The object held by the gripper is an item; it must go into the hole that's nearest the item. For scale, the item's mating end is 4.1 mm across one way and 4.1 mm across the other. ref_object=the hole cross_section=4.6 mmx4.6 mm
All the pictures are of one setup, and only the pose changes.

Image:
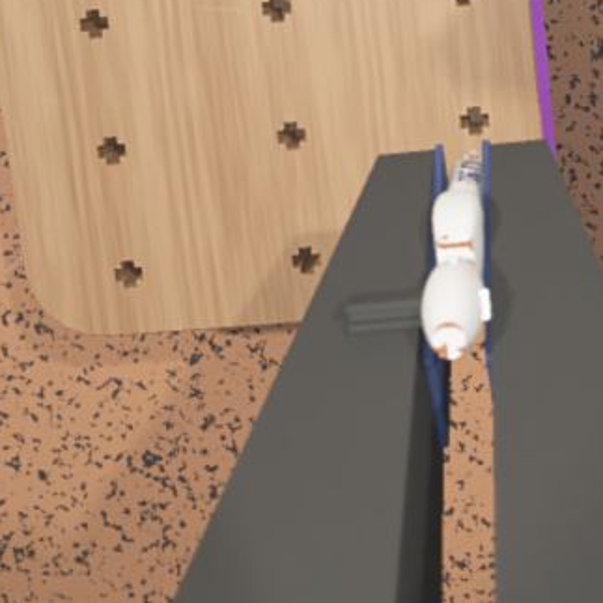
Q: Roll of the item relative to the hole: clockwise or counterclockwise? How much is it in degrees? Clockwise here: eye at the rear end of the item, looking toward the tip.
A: 1 degree counterclockwise
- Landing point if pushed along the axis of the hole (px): (476, 131)

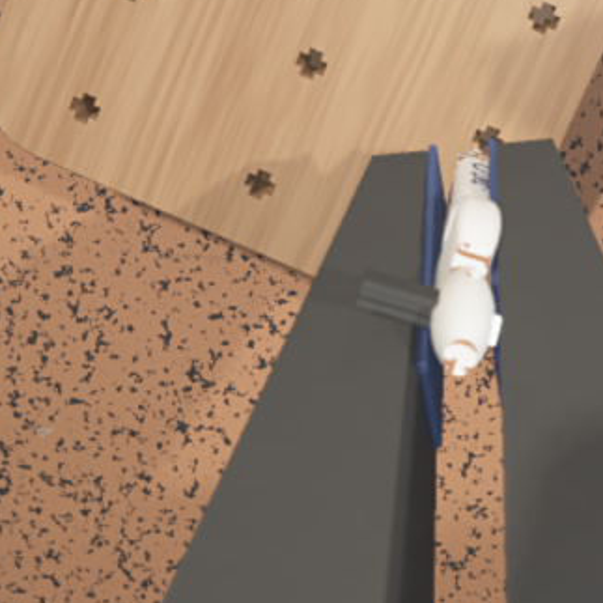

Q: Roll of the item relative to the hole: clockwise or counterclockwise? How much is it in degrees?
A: 6 degrees counterclockwise
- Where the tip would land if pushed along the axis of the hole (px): (473, 139)

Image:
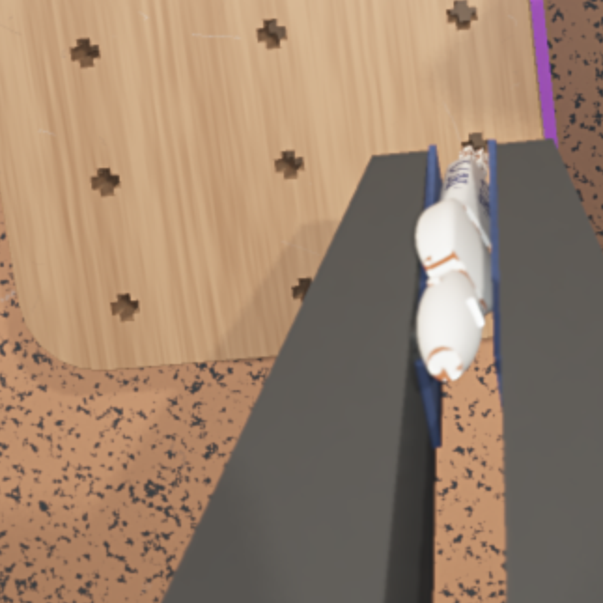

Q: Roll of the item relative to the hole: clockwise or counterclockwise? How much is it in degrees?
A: 23 degrees counterclockwise
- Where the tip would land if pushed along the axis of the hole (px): (475, 135)

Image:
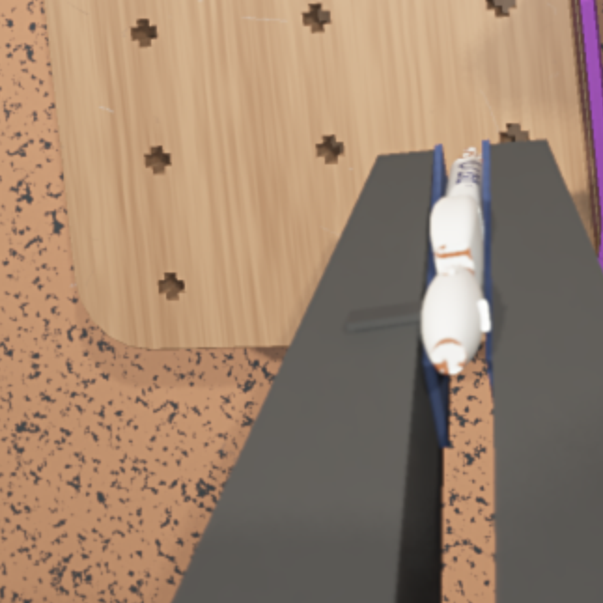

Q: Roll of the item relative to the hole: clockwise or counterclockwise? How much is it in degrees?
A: 3 degrees counterclockwise
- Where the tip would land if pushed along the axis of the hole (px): (484, 144)

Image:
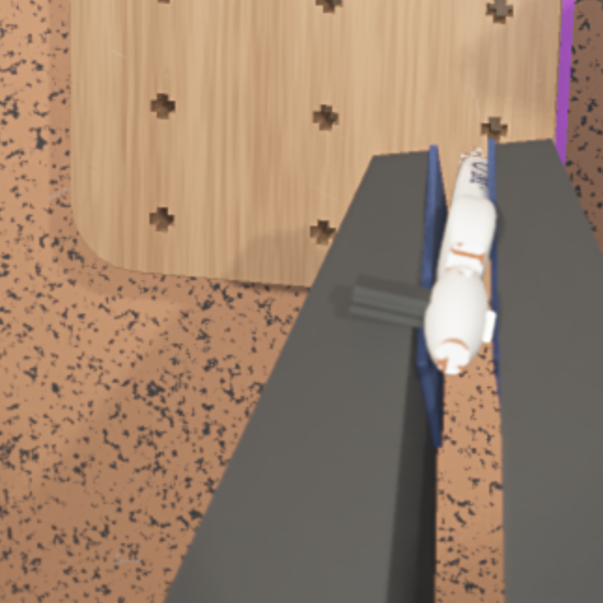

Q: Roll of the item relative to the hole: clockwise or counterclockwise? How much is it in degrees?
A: 9 degrees clockwise
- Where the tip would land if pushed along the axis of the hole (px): (491, 107)

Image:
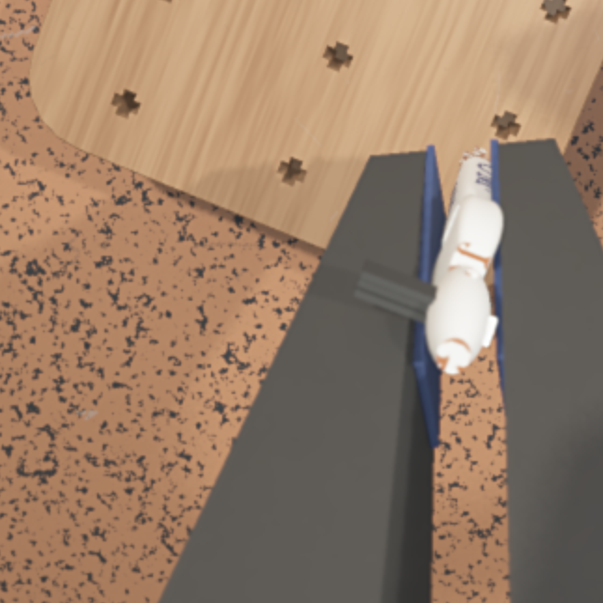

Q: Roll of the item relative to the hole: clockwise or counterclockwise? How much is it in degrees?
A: 1 degree counterclockwise
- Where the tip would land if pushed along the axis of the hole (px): (480, 122)

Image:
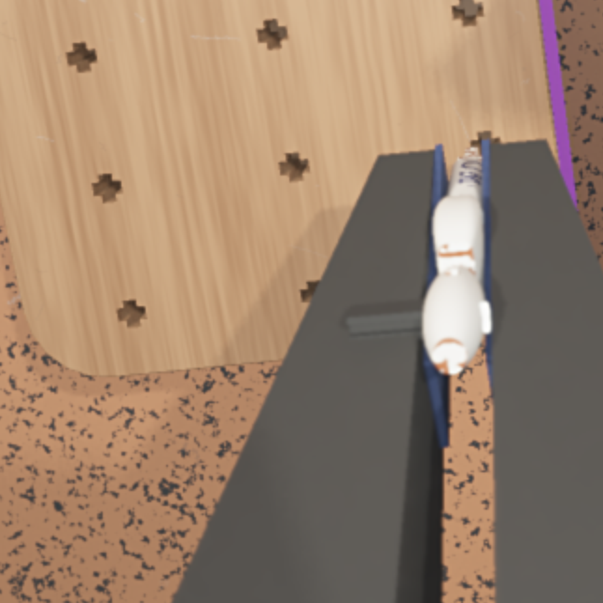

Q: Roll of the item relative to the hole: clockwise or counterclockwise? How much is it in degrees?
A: 1 degree clockwise
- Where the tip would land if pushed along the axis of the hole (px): (475, 142)

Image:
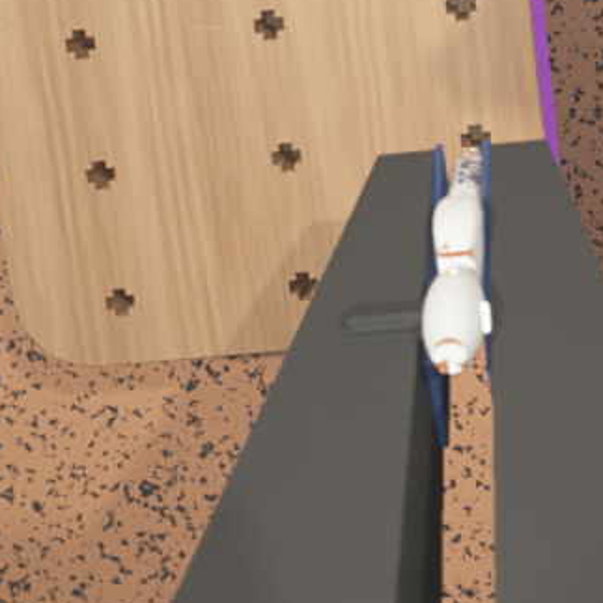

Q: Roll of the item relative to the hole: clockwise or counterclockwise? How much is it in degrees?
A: 0 degrees
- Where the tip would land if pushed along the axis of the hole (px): (475, 139)
